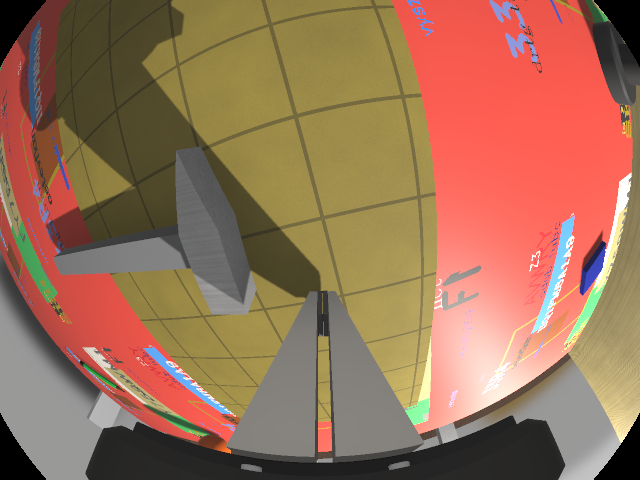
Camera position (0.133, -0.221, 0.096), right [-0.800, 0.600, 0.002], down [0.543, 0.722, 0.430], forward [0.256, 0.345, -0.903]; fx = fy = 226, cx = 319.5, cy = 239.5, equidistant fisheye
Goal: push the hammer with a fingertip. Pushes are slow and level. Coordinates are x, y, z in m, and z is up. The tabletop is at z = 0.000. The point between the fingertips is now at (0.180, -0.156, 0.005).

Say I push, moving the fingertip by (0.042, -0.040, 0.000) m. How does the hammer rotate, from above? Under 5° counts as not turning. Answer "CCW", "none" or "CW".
CW
